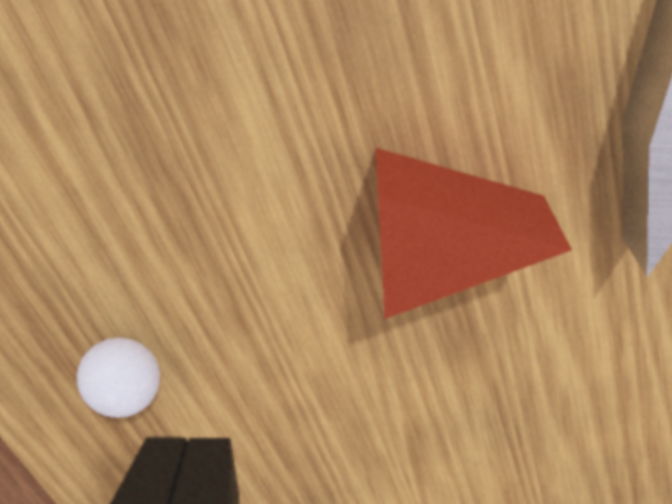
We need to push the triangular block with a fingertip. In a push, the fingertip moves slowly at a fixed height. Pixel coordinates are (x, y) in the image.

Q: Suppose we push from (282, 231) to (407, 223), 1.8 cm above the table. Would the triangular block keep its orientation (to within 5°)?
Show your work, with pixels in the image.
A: In the image, it goes mostly right.
The center of mass is at (438, 228). Projected to the push's height, it's at (437, 223).
The push's line passes through the center of mass.
Pushing right, through the center of mass, slides it with almost no turn.
Answer: Yes.
